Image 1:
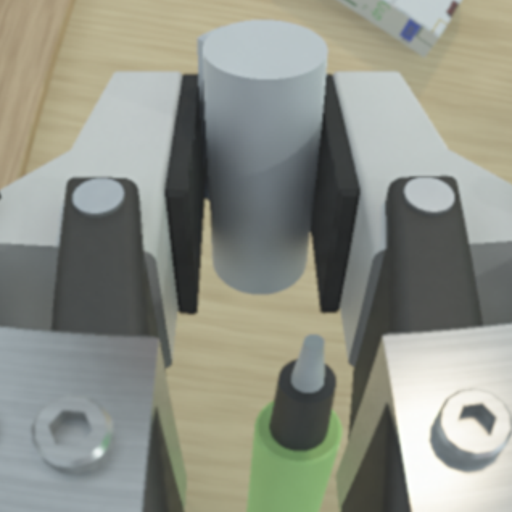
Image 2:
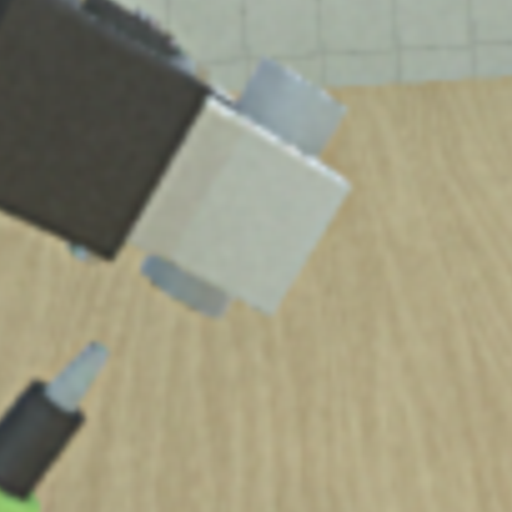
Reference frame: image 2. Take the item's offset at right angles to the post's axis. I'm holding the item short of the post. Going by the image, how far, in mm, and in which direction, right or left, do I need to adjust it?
3.9 mm, left
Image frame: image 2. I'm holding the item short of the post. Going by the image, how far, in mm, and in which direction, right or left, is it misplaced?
3.9 mm, right
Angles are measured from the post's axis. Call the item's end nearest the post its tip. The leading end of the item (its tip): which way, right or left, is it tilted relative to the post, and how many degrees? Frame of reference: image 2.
Right, 8°
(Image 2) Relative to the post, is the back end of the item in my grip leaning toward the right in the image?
No
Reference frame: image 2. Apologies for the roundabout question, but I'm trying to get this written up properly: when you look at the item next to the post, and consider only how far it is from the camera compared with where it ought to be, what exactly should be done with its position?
Move it closer to the camera
